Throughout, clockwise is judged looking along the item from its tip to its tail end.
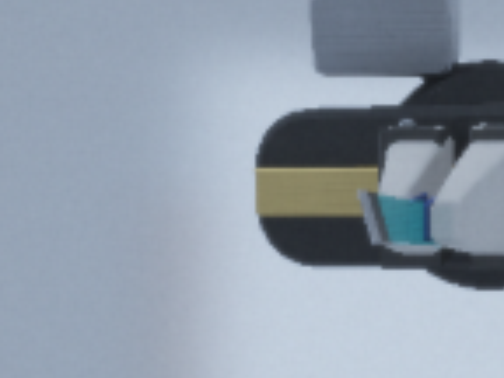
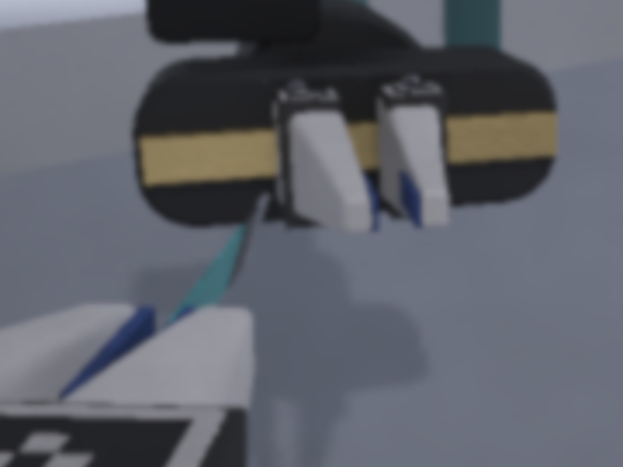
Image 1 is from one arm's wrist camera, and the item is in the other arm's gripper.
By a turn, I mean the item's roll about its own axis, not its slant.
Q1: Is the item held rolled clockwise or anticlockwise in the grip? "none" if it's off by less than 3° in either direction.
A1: anticlockwise
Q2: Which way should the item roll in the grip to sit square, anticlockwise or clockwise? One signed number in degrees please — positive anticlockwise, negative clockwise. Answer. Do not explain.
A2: -18
